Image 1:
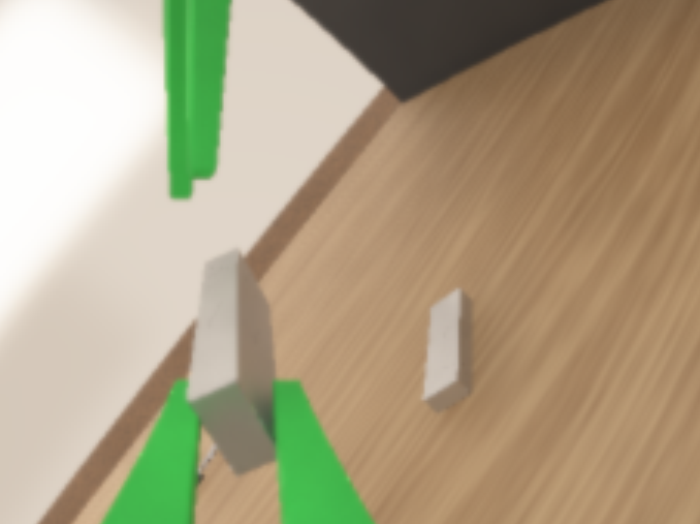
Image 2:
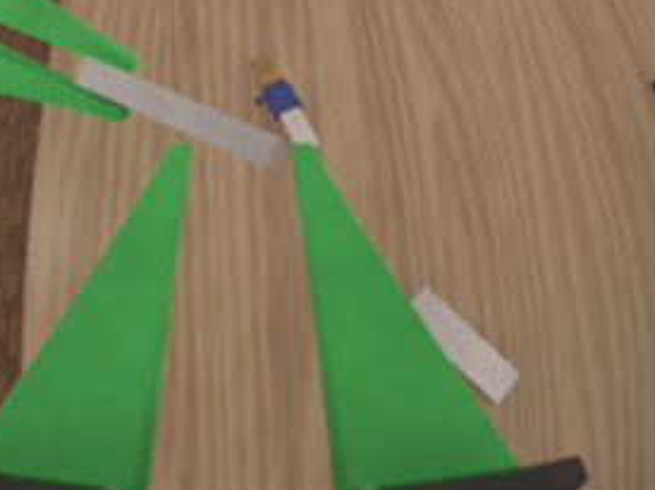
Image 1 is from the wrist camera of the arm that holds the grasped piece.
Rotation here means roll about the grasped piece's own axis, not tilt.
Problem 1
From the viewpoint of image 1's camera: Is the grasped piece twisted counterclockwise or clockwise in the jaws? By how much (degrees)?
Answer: Counterclockwise, 27°

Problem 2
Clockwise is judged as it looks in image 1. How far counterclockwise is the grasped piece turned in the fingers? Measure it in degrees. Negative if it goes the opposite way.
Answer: 27

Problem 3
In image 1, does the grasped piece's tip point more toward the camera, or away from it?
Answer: Away

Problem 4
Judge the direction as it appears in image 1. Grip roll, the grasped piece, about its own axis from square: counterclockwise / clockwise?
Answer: Counterclockwise
